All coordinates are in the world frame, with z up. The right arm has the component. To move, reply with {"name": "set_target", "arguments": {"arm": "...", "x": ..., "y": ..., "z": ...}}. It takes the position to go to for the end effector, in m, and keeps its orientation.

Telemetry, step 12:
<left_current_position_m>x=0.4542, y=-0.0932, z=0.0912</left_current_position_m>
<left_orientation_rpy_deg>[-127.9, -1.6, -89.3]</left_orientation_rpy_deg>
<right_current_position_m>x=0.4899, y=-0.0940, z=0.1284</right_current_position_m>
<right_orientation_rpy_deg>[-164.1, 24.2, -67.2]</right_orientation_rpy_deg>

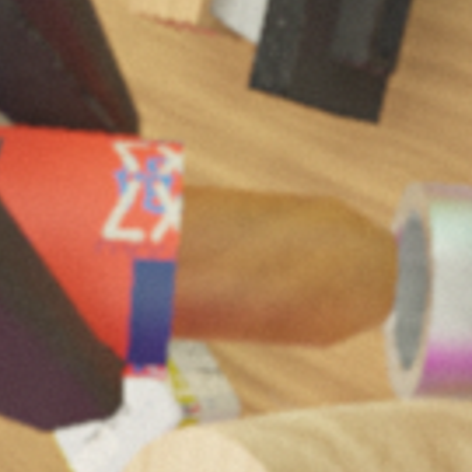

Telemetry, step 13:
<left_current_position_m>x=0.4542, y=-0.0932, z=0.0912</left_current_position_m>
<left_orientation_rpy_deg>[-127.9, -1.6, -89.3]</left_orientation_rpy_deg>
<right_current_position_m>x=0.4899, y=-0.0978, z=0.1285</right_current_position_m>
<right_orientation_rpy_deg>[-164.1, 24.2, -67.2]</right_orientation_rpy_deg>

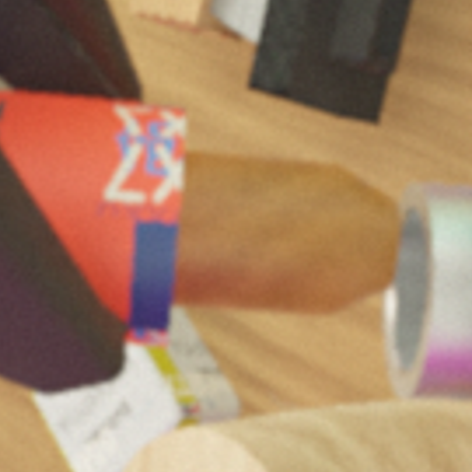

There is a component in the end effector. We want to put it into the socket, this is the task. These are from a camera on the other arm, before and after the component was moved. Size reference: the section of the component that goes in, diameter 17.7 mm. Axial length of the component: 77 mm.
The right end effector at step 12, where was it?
x=0.4899, y=-0.0940, z=0.1284

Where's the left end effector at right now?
x=0.4542, y=-0.0932, z=0.0912

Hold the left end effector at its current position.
{"name": "set_target", "arguments": {"arm": "left", "x": 0.4542, "y": -0.0932, "z": 0.0912}}
